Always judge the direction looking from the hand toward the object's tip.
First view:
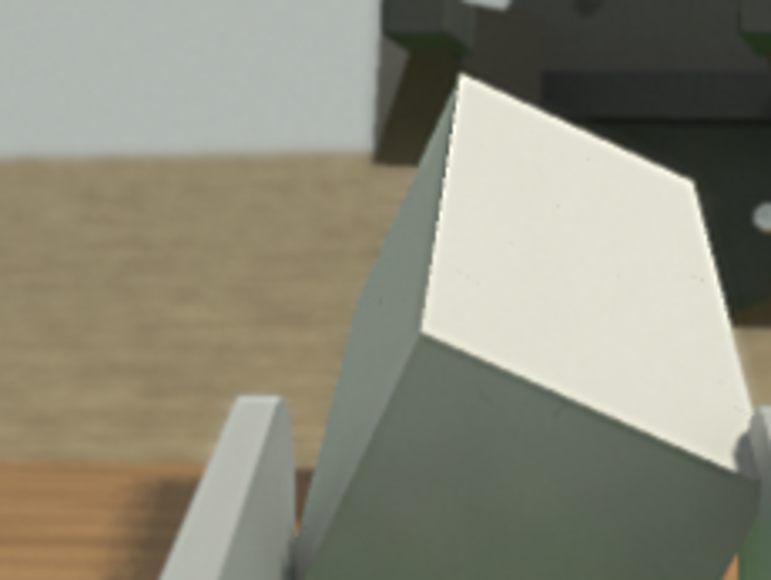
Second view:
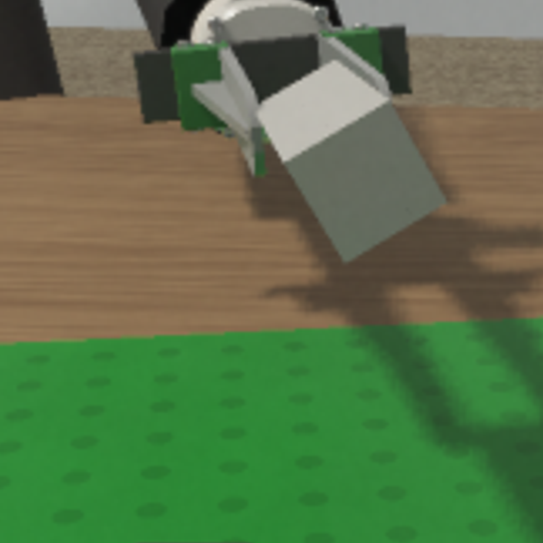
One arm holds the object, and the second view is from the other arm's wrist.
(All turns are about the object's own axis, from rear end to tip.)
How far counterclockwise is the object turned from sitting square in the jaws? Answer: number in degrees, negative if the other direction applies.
-24

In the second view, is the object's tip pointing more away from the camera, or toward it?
Toward

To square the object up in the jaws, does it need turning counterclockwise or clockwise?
Counterclockwise
